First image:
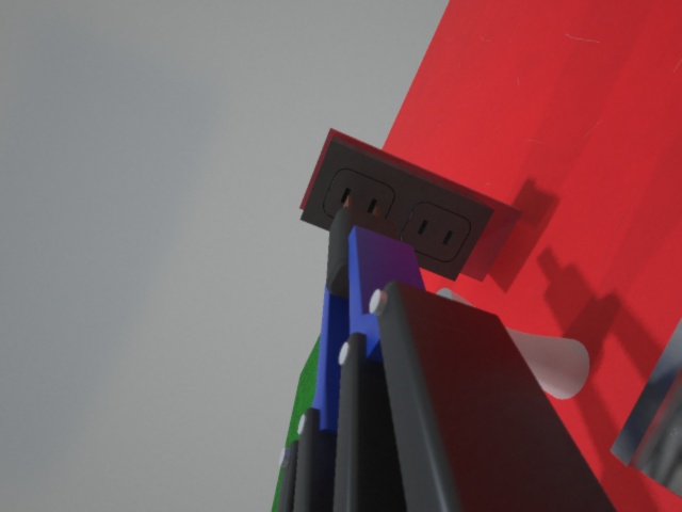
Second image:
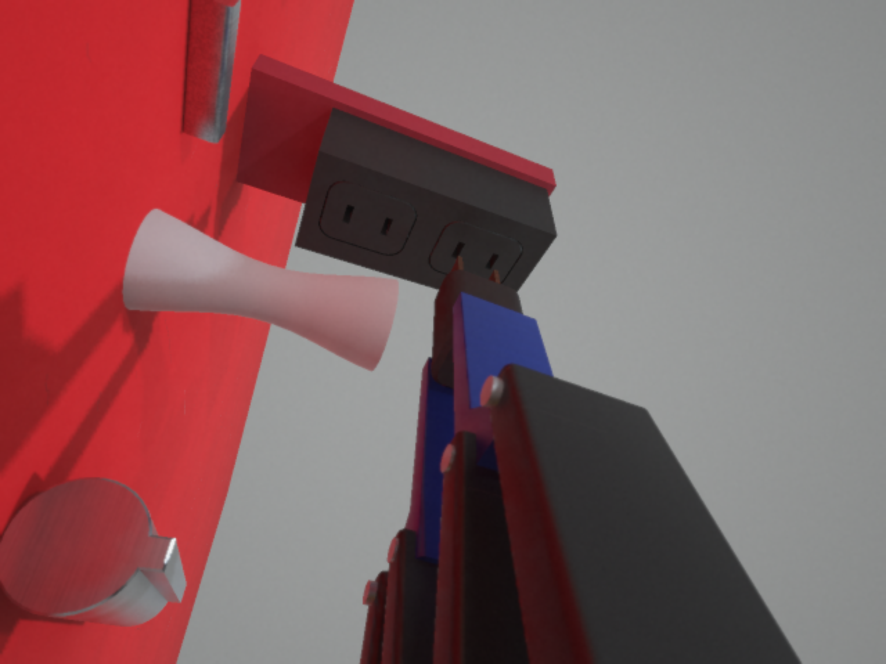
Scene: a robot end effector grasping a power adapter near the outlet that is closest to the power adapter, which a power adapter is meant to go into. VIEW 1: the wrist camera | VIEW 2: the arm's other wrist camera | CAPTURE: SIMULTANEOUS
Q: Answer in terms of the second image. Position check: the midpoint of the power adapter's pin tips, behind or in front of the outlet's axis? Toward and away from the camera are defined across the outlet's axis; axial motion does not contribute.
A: in front
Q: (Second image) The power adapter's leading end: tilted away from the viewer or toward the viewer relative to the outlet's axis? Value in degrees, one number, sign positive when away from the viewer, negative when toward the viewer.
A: 14
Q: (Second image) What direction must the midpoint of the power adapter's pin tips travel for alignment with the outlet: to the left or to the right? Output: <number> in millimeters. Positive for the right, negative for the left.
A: 0.5
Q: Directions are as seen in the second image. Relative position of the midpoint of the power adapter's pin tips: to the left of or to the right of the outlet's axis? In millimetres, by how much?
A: left, 0.5 mm
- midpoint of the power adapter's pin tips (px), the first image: (360, 207)
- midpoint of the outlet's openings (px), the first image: (358, 201)
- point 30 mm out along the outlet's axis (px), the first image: (361, 218)
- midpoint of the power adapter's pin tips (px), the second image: (474, 270)
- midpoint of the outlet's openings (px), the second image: (475, 256)
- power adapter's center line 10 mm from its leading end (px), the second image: (475, 285)
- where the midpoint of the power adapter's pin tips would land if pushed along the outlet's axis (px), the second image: (473, 254)
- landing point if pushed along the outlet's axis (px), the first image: (360, 202)
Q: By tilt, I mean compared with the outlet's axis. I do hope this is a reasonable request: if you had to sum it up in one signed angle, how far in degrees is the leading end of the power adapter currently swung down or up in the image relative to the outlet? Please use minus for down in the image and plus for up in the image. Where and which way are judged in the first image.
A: +14°
